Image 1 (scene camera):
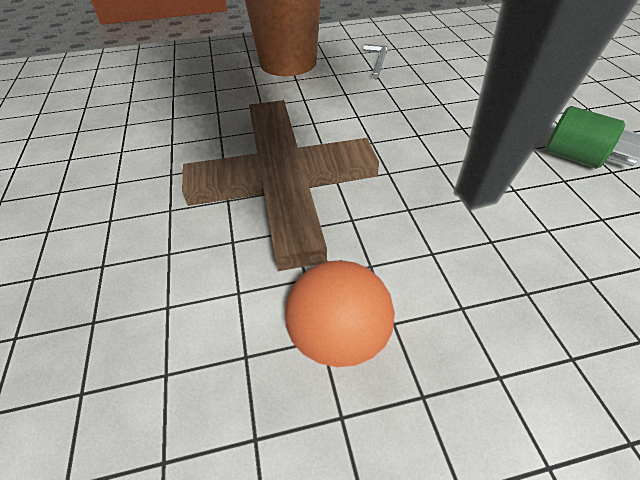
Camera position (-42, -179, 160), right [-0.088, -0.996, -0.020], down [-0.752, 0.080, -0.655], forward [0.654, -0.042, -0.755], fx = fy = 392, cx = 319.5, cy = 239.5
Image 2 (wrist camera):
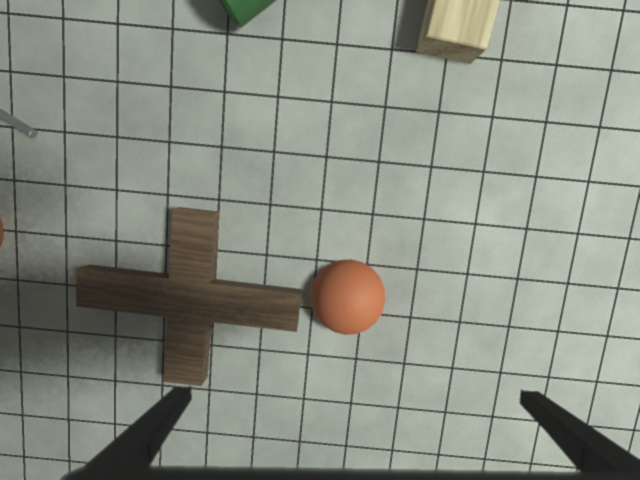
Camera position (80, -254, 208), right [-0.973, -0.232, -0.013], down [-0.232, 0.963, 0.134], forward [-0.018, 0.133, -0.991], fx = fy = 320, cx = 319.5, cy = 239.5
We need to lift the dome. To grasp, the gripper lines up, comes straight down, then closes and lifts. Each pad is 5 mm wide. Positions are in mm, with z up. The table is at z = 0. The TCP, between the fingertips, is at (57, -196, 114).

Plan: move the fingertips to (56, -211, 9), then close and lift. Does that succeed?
No
